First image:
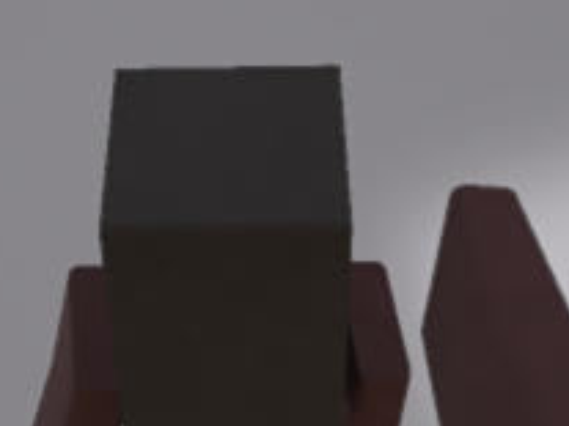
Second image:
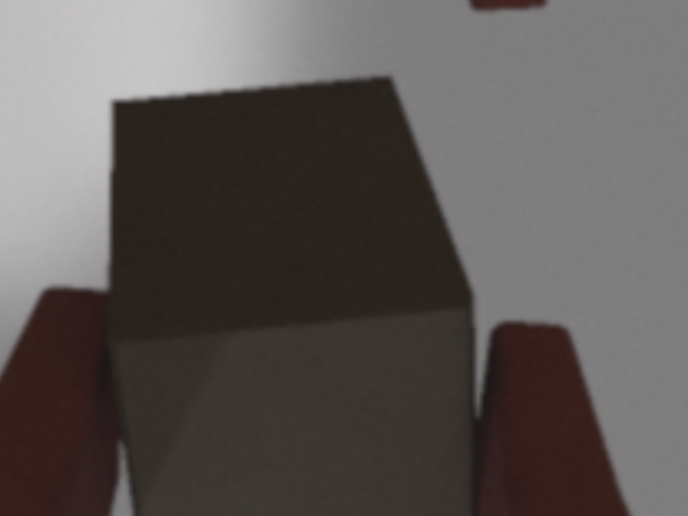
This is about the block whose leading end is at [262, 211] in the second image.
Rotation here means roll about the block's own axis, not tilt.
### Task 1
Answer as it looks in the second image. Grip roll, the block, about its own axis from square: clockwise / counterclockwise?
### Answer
Counterclockwise
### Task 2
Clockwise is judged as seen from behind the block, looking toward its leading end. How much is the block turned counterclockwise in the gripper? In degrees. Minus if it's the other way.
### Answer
7.5
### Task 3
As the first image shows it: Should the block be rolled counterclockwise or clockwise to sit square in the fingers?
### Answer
Counterclockwise
